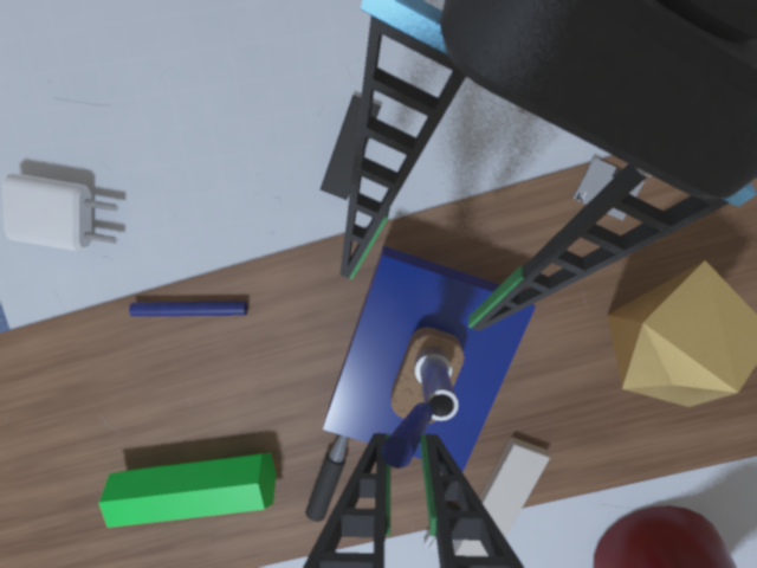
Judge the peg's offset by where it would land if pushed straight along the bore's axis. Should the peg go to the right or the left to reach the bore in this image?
The right

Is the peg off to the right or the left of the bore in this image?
The left

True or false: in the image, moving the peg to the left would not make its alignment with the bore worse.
False

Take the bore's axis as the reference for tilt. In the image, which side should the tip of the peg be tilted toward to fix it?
Left

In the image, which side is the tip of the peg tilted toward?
Right

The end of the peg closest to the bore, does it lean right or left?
It leans right.

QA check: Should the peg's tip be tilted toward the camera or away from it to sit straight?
The tip should be tilted 22° toward the camera.

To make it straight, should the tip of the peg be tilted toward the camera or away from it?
The tip should be tilted 22° toward the camera.
